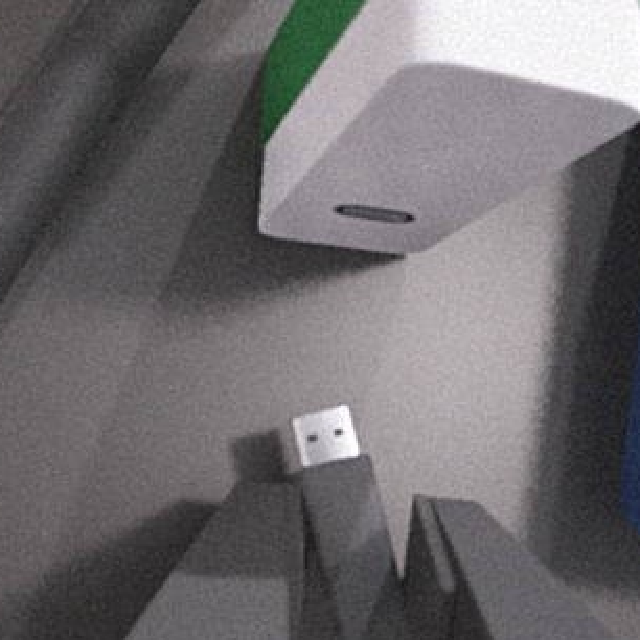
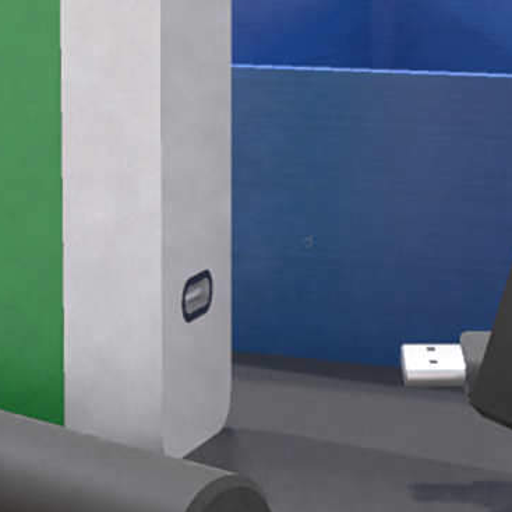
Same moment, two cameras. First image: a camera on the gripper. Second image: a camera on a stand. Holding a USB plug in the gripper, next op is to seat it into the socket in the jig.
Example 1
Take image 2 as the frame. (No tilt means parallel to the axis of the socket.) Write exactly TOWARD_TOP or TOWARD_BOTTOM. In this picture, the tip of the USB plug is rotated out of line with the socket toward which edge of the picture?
TOWARD_BOTTOM
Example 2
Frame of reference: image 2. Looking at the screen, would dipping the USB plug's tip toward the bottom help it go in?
No
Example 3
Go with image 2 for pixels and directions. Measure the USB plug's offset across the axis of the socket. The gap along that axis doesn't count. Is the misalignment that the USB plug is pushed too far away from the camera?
No
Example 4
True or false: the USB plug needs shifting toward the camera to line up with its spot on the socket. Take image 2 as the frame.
False
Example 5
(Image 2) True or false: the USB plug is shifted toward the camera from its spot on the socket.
True
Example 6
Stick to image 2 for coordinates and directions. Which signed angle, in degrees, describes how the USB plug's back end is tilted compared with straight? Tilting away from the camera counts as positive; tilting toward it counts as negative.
+18.0°
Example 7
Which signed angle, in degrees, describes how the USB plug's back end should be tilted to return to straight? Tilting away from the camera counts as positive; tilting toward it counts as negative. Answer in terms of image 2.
-18.0°
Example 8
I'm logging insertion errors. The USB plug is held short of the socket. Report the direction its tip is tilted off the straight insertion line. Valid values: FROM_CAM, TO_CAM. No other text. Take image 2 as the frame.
TO_CAM
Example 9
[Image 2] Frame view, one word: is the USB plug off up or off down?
down
